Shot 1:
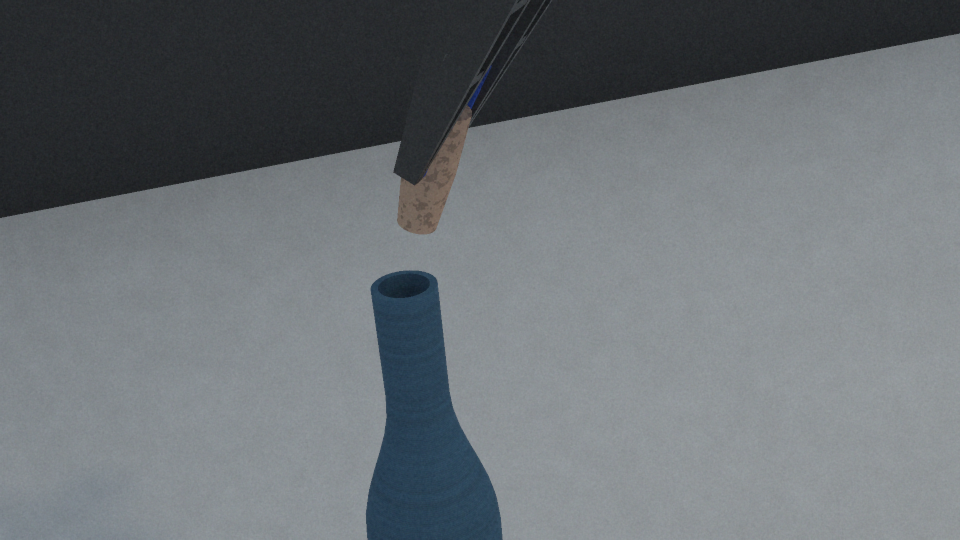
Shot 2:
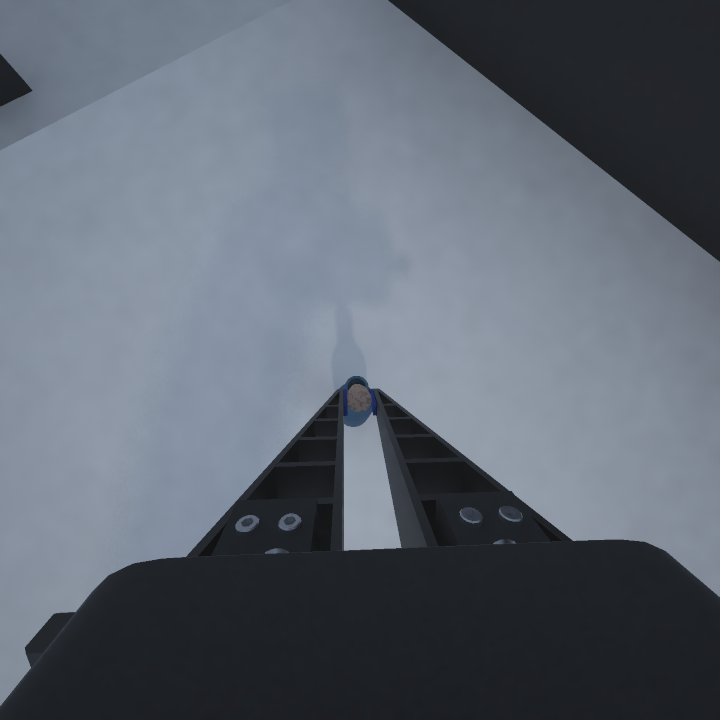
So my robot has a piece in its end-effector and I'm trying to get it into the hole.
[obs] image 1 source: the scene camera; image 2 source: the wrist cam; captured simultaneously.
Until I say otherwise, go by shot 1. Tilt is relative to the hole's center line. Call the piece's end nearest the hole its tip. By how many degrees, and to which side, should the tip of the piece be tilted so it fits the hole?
16° to the right
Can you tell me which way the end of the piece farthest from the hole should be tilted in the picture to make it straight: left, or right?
Left
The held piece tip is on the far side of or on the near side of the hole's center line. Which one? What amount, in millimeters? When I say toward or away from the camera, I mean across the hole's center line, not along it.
2 mm to the near side
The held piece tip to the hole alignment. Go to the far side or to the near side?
far side
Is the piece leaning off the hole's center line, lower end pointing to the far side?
yes
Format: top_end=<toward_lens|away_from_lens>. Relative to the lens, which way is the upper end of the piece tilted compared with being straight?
top_end=toward_lens
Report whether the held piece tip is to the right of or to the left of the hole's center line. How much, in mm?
4 mm right
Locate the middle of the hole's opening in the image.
(404, 285)
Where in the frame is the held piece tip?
(416, 223)
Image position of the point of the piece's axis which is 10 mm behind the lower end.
(425, 183)
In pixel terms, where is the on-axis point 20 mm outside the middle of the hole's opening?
(393, 203)
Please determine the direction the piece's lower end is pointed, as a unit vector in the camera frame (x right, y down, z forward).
[-0.22, 0.82, 0.53]
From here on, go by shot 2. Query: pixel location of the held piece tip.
(357, 391)
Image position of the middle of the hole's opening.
(356, 387)
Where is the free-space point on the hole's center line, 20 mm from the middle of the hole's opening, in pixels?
(357, 381)
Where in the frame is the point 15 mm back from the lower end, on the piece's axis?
(358, 395)
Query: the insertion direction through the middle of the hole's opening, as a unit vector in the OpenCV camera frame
[-0.03, 0.26, 0.96]
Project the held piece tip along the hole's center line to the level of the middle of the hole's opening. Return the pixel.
(356, 395)
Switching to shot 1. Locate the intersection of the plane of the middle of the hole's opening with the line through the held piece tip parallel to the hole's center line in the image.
(424, 288)
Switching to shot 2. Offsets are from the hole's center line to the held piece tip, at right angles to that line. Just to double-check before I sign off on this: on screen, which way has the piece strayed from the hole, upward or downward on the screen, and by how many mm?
Downward, 5 mm
